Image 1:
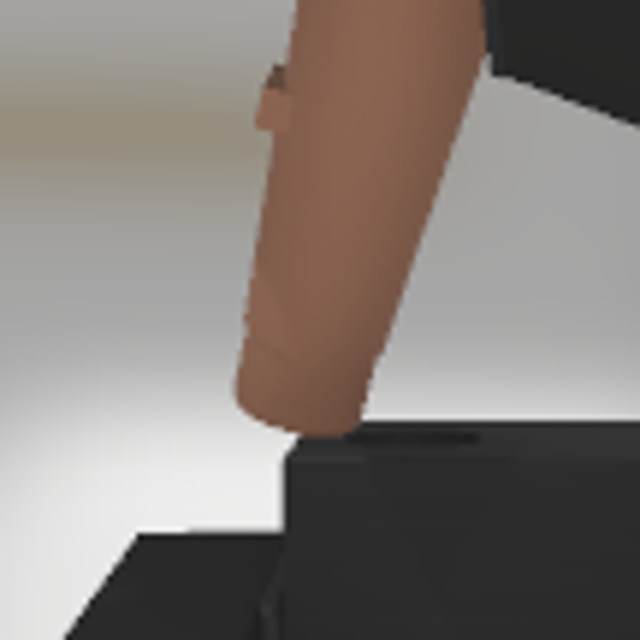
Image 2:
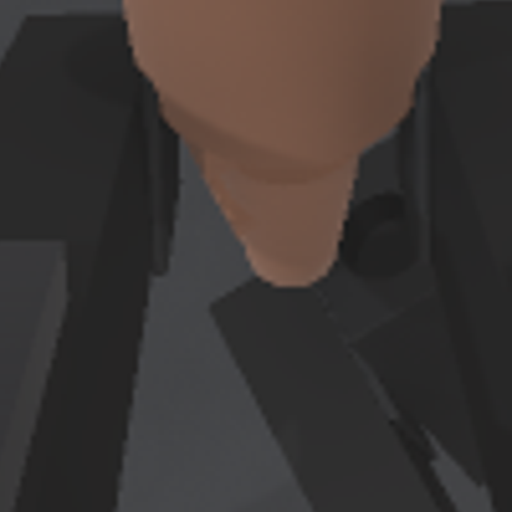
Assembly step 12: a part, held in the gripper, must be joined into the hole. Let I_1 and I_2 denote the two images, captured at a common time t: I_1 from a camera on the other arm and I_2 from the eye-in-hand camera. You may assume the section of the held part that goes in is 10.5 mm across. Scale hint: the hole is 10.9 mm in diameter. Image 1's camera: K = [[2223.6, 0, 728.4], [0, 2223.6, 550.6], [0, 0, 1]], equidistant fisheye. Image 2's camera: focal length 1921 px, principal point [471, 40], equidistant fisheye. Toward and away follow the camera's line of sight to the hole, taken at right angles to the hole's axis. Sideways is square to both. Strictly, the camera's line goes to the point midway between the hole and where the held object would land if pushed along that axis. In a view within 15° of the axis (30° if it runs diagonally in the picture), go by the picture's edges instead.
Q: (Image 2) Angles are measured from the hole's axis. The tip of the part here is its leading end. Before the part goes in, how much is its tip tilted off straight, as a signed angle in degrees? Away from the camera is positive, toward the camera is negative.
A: +17°

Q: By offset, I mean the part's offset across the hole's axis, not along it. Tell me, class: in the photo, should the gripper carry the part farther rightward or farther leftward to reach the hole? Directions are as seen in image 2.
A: It should carry it farther rightward.

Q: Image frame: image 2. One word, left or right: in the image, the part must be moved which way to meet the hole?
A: right

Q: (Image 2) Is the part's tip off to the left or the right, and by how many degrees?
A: The left, 12°
